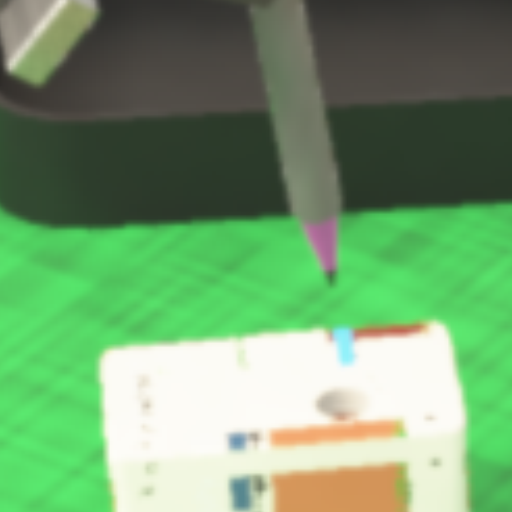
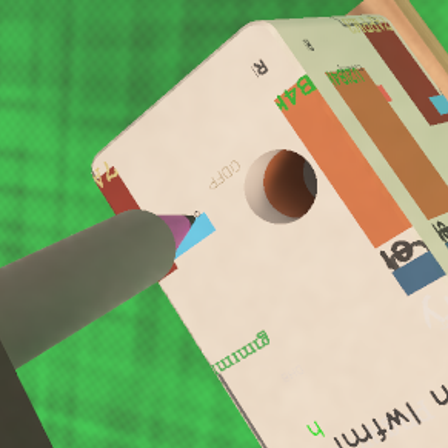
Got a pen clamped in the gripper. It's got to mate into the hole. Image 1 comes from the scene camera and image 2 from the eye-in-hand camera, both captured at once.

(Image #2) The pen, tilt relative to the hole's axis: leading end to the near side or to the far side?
far side

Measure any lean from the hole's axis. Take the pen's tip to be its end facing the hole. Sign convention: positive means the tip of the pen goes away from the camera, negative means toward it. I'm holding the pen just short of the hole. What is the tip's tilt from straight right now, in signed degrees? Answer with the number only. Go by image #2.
9

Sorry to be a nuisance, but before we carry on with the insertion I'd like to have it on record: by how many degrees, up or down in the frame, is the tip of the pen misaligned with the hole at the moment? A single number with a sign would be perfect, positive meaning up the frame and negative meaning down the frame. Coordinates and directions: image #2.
+5°

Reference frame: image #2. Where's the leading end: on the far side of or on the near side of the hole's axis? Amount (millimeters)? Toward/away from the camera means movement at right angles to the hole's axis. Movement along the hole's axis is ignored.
0 mm

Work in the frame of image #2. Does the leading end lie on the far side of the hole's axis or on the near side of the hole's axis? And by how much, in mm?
0 mm

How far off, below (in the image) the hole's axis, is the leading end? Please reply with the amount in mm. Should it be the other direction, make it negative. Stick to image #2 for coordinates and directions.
+1

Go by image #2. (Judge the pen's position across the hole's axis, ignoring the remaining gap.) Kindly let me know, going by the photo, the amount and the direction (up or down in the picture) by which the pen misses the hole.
Down, 1 mm
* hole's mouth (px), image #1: [343, 403]
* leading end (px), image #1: [333, 286]
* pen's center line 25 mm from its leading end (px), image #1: [310, 175]
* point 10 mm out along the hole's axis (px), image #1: [341, 356]
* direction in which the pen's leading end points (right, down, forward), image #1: [0.07, 0.75, 0.66]
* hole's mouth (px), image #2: [279, 187]
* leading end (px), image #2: [192, 218]
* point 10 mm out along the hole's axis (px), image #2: [245, 196]
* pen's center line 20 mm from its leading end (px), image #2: [129, 252]
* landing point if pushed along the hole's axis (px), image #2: [284, 192]
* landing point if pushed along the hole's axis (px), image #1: [338, 404]

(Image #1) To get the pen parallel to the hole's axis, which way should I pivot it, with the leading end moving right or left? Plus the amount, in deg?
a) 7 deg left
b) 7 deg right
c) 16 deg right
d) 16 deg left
a

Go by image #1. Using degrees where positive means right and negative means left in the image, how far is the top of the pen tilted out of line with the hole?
-7°
